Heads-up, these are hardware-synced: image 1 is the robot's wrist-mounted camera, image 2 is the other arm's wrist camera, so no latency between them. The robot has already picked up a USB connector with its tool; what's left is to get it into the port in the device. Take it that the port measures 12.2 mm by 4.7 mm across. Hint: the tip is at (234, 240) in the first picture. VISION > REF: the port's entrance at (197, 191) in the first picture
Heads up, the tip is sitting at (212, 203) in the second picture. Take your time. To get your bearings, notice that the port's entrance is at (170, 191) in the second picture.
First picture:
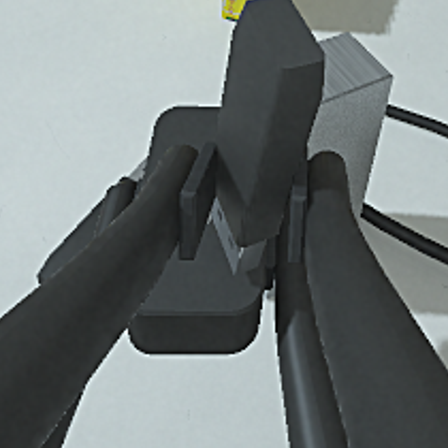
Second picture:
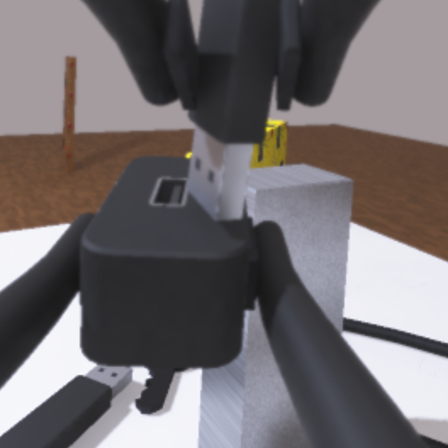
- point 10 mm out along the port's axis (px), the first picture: (197, 160)
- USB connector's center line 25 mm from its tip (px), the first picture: (253, 158)
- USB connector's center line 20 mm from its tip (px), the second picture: (231, 79)
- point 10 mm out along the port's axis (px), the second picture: (173, 136)
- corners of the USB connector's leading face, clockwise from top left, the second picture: (185, 189), (210, 188), (242, 220), (214, 222)
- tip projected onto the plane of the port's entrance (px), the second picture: (211, 218)
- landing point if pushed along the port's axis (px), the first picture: (233, 247)
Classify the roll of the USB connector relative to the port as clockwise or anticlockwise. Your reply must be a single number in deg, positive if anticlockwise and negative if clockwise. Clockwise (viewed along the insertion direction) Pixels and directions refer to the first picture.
25
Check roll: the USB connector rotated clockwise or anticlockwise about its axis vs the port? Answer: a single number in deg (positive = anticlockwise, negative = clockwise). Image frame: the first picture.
25
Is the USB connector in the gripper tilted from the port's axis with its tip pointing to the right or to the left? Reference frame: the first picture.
left
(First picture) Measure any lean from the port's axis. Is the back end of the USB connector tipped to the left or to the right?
right
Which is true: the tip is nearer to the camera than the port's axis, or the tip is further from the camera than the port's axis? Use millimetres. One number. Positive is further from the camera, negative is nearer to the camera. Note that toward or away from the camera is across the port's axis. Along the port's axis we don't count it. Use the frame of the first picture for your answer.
-11
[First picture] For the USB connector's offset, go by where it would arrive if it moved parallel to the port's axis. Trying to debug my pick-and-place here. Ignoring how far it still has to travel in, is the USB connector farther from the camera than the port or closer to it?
Closer
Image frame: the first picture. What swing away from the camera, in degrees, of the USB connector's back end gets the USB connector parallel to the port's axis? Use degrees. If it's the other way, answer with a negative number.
1
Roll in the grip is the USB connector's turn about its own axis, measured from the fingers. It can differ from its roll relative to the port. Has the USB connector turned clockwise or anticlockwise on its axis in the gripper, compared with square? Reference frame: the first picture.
anticlockwise
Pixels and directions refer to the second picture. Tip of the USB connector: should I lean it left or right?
Right.
